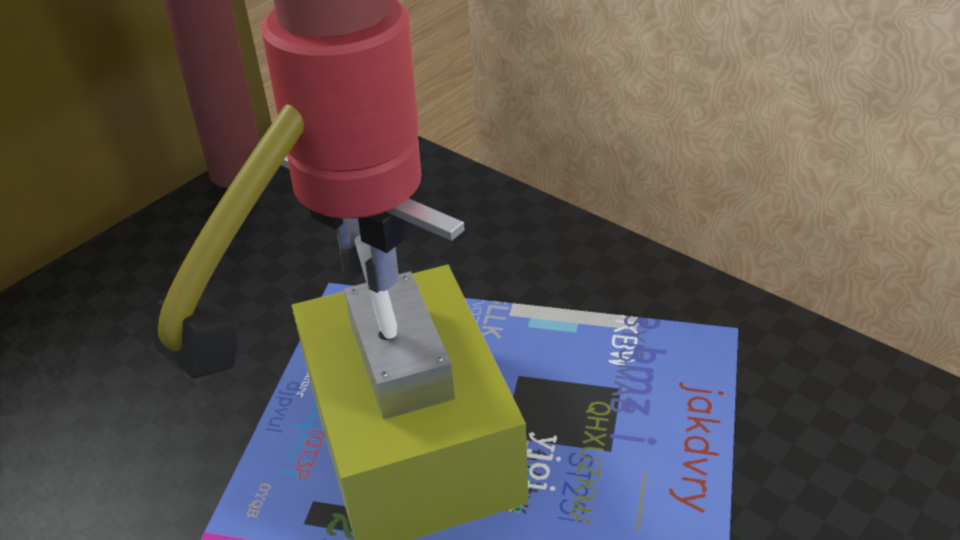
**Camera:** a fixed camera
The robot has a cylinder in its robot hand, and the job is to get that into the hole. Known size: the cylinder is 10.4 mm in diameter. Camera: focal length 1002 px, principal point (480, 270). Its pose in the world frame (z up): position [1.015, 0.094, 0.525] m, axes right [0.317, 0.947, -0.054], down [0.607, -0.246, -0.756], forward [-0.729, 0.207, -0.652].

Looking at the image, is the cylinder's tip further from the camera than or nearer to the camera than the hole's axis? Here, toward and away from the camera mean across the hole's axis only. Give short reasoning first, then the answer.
Bottom at (390, 334), hole at (387, 333)
Gap along the axis ≈ 2.2 mm
Pushed straight in, it lands at (390, 337)
Its miss has a component of 4.6 px nearer to the camera
Scale that way ≈ 1.16 px/mm
Offset = 4.6 / 1.16 = 4.0 mm
=> nearer
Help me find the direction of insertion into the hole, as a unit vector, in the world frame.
[0.00, 0.00, -1.00]
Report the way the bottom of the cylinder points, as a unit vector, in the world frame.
[0.11, 0.08, -0.99]
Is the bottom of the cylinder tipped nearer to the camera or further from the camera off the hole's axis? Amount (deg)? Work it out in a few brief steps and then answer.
If it were straight, the cylinder would be seen about 46° from end-on
It's seen about 52° from end-on
Its upper end leans 52 - 46 = 6° further from the camera, so its bottom points nearer to the camera
=> nearer, 6°
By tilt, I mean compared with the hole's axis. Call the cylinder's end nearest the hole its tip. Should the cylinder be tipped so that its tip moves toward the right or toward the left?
Its tip should move toward the left.
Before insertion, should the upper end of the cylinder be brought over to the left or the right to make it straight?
right
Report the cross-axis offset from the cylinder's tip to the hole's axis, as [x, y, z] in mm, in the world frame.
[-4.2, -1.2, 0.0]
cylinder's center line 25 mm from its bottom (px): (381, 302)
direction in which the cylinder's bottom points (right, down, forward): [0.16, 0.79, 0.59]
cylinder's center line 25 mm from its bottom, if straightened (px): (385, 303)
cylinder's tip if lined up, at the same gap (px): (386, 330)
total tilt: 8°
